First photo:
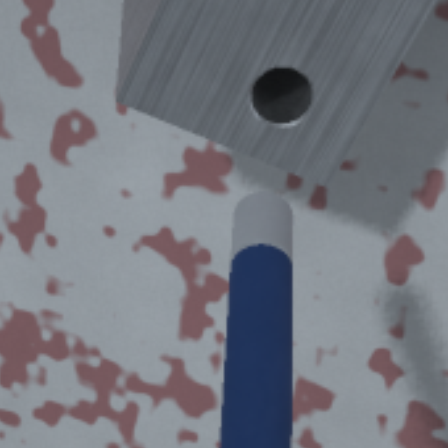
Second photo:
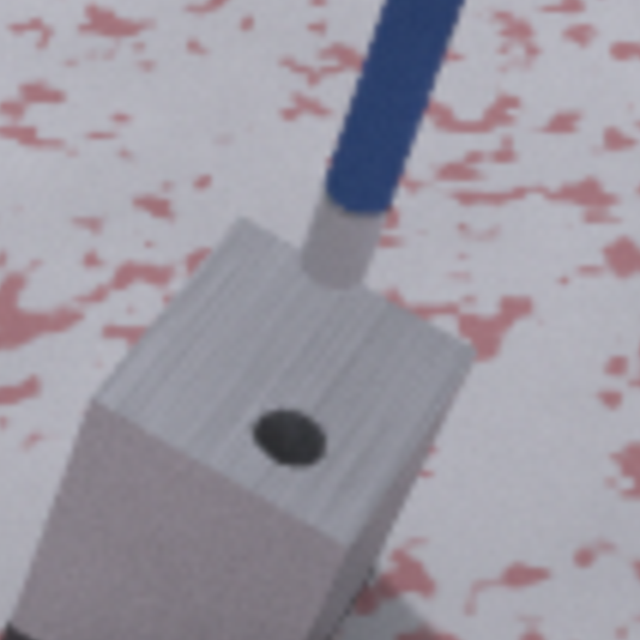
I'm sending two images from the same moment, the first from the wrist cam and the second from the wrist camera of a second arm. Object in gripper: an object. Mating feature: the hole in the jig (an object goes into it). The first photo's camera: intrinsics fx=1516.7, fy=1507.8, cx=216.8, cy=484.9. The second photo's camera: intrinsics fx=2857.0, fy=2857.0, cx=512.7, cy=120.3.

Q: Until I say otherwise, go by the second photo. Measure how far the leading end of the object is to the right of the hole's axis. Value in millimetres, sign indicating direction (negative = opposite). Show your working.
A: Leading end at (331, 268), hole at (291, 435)
Gap along the axis ≈ 30.0 mm
Pushed straight in, it lands at (259, 439)
Its miss has a component of 27.6 px to the left
Scale that way ≈ 8.45 px/mm
Offset = 27.6 / 8.45 = 3.3 mm
Answer: -3.3

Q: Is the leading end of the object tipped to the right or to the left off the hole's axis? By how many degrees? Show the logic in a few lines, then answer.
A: Leading end at (331, 268)
30 mm back along its center line: (397, 78)
If it were straight, that would be at (412, 76)
The difference has a component of 12.9 px to the left
At about 9.57 px/mm, that's 12.9 / 9.57 = 1.3 mm
Its rear end leans asin(1.3 / 30) = 2° that way, so its leading end points to the right
Answer: 2° right

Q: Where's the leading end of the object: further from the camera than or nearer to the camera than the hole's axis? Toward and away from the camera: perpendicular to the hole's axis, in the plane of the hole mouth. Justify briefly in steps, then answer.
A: The second photo: leading end at (331, 268), hole at (291, 435)
The first photo: leading end at (263, 213), hole at (282, 97)
Let g be the gap along the axis, d the offset away from the second photo's camera, and s the offset to the right in the second photo
s ≈ -3.3 mm
In the second photo it looks 18.7 mm out along the axis: 0.69 g + 0.73 d + 0.01 s = 18.7
In the first photo it looks 14.5 mm out along the axis: 0.45 g - 0.83 d + 0.34 s = 14.5
Solving: g = 29.9 mm, d = -2.6 mm
Answer: nearer

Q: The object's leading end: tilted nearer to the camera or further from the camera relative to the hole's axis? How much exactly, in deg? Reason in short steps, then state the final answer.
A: If it were straight, the object would be seen about 47° from end-on
It's seen about 44° from end-on
Its rear end leans 47 - 44 = 3° nearer to the camera, so its leading end points further from the camera
Answer: 3° further
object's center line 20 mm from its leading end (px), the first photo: (260, 302)
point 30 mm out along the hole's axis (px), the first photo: (292, 203)
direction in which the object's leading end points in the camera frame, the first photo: [0.04, -0.68, 0.73]
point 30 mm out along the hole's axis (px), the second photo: (364, 265)
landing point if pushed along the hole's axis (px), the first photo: (255, 107)
